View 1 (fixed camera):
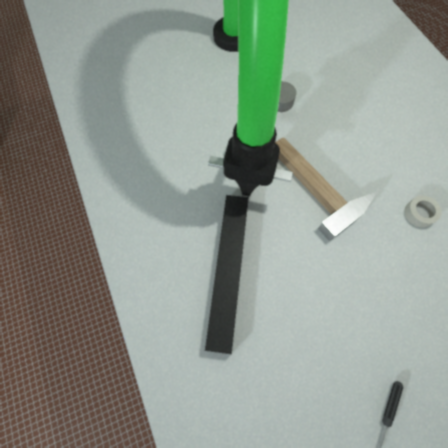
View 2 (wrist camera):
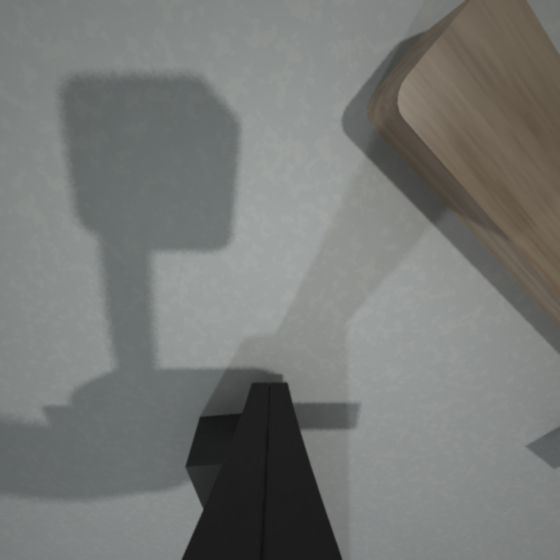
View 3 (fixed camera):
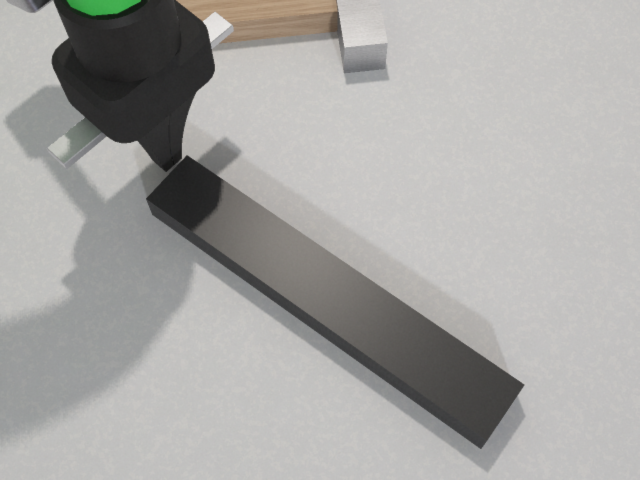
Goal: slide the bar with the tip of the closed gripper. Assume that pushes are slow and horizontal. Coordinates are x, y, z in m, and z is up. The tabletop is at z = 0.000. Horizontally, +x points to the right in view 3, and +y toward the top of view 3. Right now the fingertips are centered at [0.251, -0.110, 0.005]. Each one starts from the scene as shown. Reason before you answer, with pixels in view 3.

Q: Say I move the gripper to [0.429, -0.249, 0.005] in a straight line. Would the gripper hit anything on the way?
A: Path of the gripper's tip: [167, 160] to [459, 367]
Height above the table: 0.005 m to 0.005 m
After 0.007 m, a finger hits the bar at [187, 155].
Answer: Yes.

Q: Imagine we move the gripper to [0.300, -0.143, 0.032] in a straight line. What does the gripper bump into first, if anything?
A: Path of the gripper's tip: [167, 160] to [238, 184]
Height above the table: 0.005 m to 0.032 m
After 0.009 m, a finger hits the bar at [187, 155].
Answer: The bar

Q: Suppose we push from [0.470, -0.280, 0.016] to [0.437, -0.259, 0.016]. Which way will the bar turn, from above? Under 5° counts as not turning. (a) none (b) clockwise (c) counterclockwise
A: Center of mass: [325, 294]
Path: [540, 416] to [478, 379]
The line of the push goes through the center of mass.
That leaves almost no lever to turn it.
Answer: a

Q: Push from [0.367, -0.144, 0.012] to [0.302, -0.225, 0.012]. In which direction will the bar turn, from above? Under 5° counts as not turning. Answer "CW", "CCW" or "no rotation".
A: Center of mass: [325, 294]
Path: [348, 200] to [239, 324]
Looking along the push, its line passes 0.027 m right of the center of mass.
Pushing on the right turns it counterclockwise.
Answer: CCW

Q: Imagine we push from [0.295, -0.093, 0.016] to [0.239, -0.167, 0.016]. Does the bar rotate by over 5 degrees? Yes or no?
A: Center of mass: [325, 294]
Path: [235, 127] to [137, 233]
Looking along the push, its line passes 0.113 m right of the center of mass.
Pushing on the right turns it counterclockwise.
Answer: Yes

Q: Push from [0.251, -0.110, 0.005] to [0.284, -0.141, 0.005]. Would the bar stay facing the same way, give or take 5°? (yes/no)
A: Center of mass: [325, 294]
Path: [167, 160] to [216, 202]
The line of the push goes through the center of mass.
That leaves almost no lever to turn it.
Answer: yes
